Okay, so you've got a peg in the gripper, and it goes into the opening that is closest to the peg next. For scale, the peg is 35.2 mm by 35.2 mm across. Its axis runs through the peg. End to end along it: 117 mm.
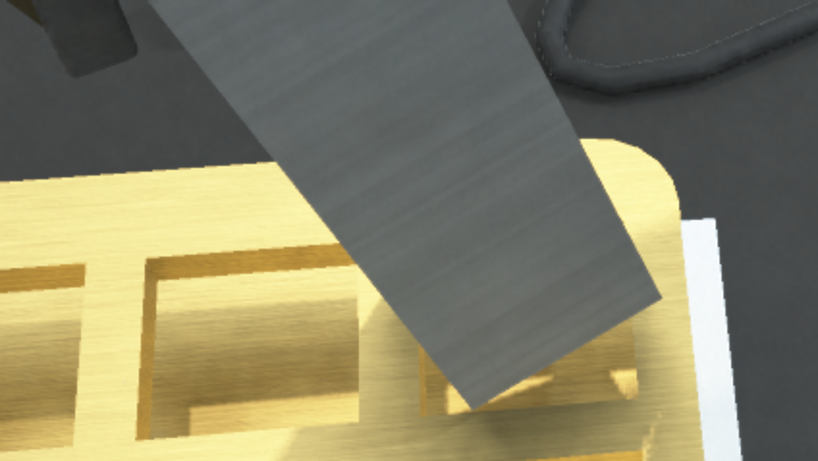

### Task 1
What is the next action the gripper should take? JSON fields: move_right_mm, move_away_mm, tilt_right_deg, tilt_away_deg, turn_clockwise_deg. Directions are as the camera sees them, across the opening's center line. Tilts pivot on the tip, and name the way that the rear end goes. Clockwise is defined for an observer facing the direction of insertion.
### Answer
{"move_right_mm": -1.1, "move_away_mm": -1.7, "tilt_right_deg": 13, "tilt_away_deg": -2, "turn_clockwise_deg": 22}

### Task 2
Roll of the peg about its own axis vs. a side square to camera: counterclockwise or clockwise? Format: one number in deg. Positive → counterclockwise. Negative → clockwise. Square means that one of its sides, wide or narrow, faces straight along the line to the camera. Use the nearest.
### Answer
-2
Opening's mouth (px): (524, 315)
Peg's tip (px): (523, 278)
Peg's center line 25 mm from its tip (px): (466, 189)
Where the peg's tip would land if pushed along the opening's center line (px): (529, 306)
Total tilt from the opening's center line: 13 degrees
